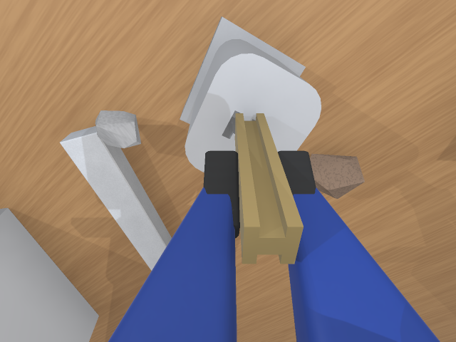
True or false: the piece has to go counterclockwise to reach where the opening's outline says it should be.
False.
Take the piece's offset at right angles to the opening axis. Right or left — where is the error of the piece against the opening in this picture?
Right
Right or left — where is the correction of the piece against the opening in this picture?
Left
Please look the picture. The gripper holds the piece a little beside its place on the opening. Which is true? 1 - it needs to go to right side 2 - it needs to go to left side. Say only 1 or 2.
2
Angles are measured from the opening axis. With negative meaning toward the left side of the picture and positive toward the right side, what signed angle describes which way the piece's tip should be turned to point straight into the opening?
-2°
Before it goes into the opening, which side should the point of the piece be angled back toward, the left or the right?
It should be angled back toward the left.
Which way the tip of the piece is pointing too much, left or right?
It points too much to the right.
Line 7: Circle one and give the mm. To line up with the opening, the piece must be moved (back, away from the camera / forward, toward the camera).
Back, away from the camera, 1 mm
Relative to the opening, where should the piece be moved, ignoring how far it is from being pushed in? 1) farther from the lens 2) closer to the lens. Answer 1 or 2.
1
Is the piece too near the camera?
Yes
